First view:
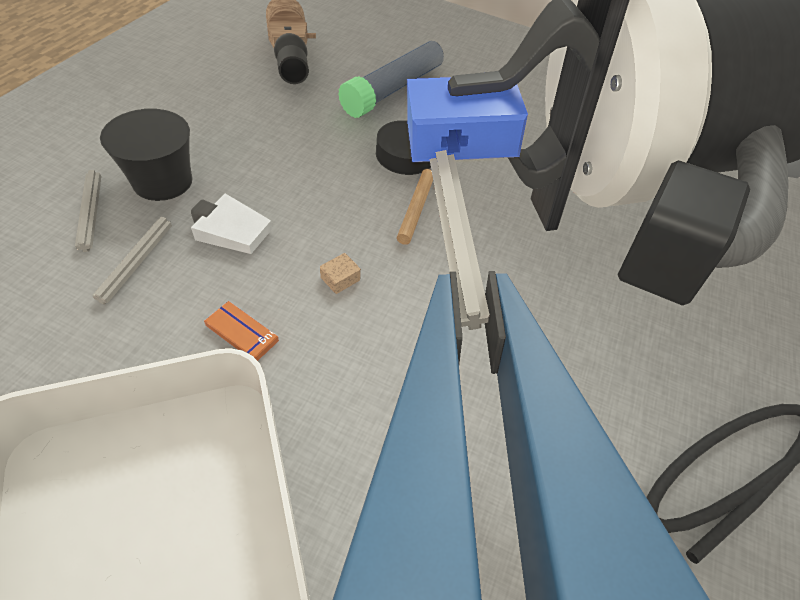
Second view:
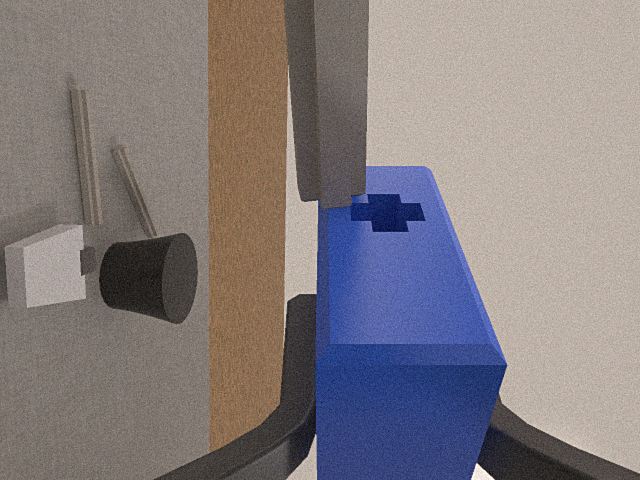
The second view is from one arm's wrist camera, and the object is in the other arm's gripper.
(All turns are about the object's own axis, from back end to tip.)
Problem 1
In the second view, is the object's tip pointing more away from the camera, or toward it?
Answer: Away
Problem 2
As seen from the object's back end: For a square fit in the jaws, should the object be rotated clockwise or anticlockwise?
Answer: Clockwise
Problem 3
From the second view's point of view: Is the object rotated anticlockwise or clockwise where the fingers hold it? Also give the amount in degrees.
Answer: Anticlockwise, 9°
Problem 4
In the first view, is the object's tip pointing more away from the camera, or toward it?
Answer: Away
